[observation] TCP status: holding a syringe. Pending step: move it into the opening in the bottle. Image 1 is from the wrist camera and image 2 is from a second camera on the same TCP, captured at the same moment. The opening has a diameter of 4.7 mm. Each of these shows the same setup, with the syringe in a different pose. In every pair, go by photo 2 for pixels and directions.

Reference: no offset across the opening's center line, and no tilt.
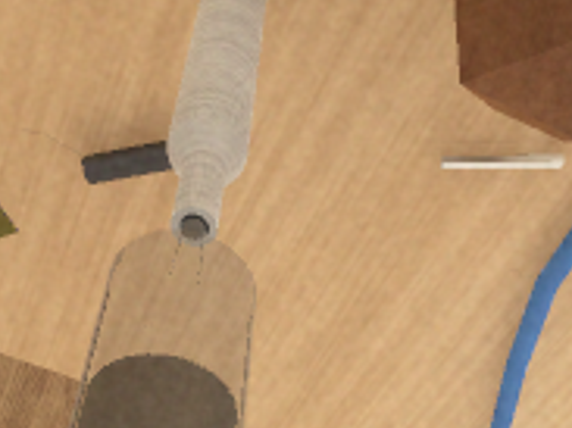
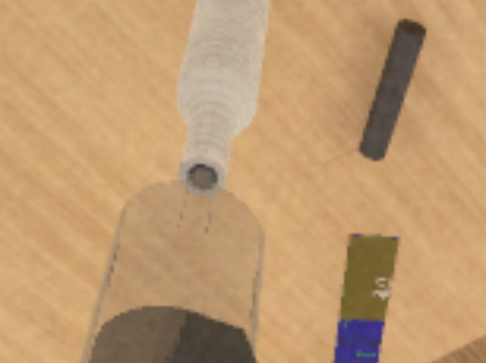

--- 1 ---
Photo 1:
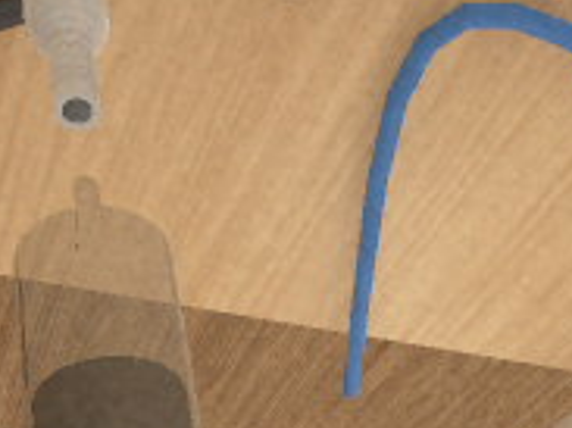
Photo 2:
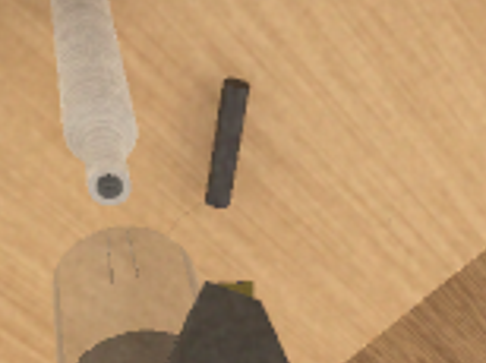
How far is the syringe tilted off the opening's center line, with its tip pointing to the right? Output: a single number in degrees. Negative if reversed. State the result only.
0

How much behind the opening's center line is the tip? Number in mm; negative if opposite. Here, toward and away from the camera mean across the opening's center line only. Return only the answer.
0.1

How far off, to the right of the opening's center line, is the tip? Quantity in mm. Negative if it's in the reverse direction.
0.0

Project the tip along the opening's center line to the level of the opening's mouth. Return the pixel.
(109, 187)

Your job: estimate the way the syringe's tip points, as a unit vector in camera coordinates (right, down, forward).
[-0.24, -0.63, 0.74]

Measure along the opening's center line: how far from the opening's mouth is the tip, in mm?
16.0 mm

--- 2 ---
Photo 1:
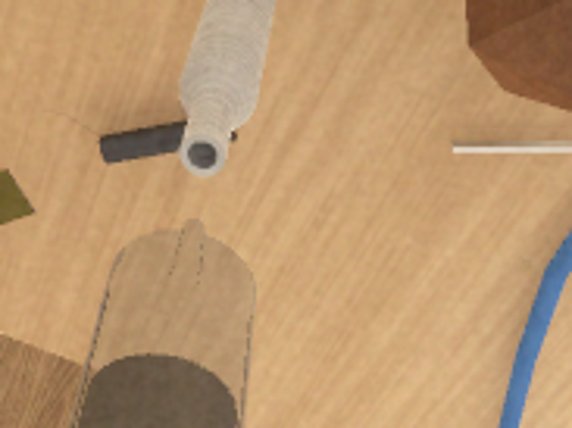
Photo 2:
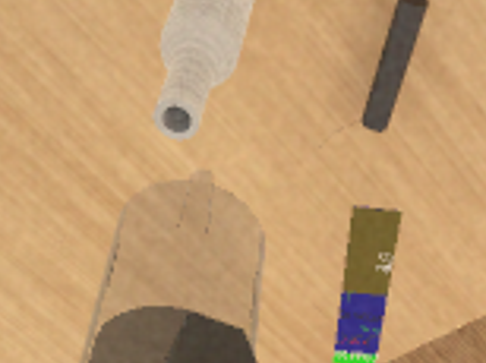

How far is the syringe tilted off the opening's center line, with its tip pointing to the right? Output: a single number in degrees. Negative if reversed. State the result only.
-3

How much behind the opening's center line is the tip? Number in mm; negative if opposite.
1.1

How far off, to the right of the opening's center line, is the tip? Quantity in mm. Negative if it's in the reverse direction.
6.2

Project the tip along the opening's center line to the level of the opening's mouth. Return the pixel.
(213, 138)

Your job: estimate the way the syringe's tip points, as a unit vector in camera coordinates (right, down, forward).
[0.02, -0.74, 0.67]

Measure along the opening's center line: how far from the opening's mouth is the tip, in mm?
10.6 mm

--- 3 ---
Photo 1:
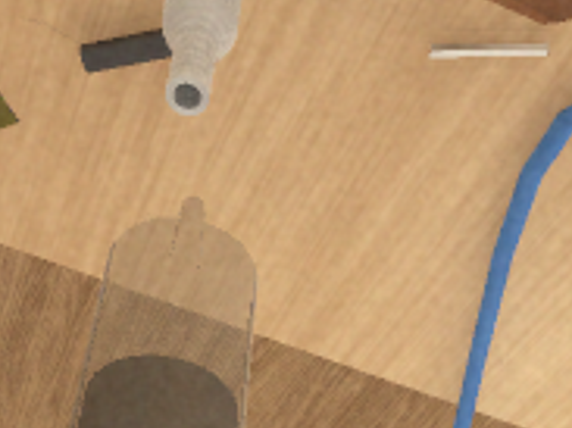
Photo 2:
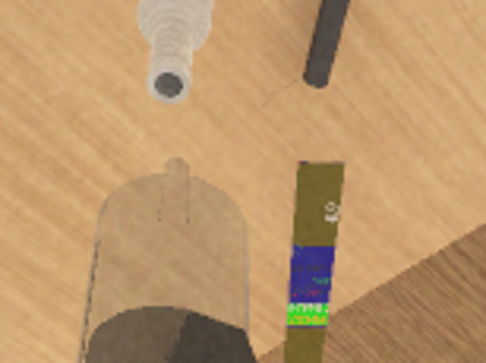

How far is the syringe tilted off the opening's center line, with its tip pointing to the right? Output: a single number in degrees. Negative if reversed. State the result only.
0

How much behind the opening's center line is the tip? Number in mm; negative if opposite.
-2.9

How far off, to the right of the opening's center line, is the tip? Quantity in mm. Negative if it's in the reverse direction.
2.4

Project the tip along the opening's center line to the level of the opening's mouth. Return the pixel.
(184, 71)

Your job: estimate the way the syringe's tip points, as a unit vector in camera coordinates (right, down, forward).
[-0.06, -0.77, 0.64]

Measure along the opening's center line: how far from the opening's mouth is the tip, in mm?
25.9 mm

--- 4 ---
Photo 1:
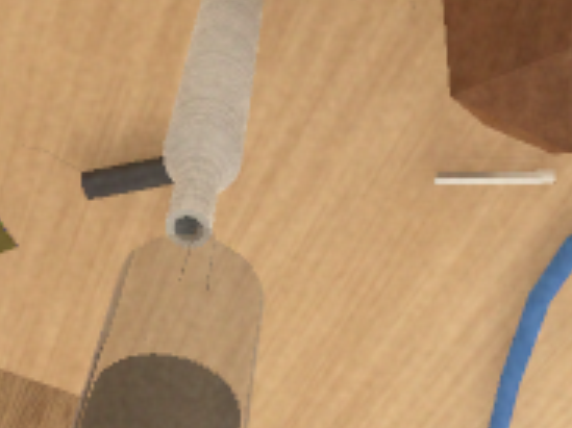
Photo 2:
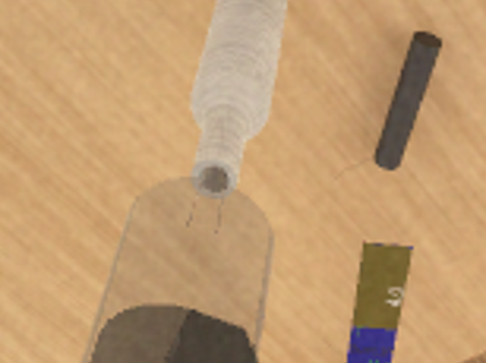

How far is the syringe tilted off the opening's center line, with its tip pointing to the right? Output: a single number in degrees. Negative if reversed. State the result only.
0

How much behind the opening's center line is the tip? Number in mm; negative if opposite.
-2.8

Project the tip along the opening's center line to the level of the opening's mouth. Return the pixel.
(217, 164)

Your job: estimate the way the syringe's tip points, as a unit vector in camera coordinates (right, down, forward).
[0.06, -0.75, 0.66]

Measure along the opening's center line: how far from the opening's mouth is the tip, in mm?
2.6 mm

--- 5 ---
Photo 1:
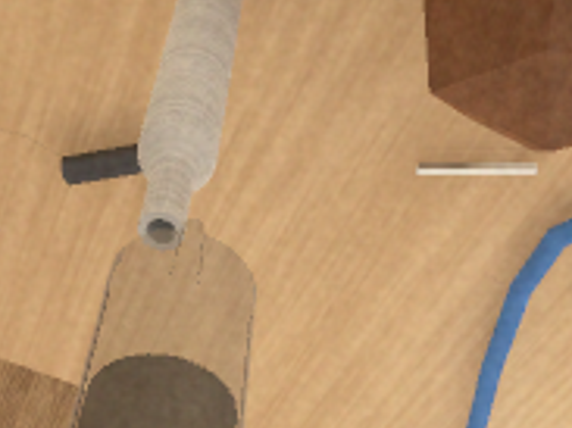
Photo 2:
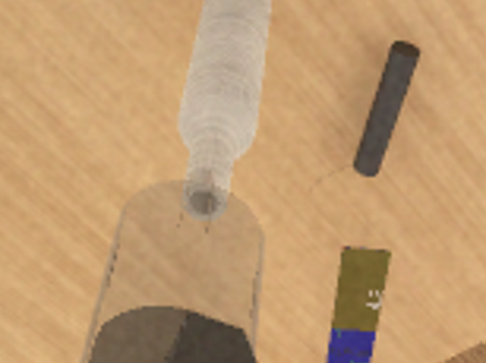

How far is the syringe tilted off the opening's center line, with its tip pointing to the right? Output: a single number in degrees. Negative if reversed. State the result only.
0

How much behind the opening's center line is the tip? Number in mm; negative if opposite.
-5.8

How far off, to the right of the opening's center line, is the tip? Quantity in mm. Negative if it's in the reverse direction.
-0.9

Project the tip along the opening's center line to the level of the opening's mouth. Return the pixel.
(203, 171)

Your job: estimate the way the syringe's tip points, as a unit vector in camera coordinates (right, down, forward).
[0.02, -0.74, 0.67]

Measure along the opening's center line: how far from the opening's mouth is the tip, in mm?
1.8 mm
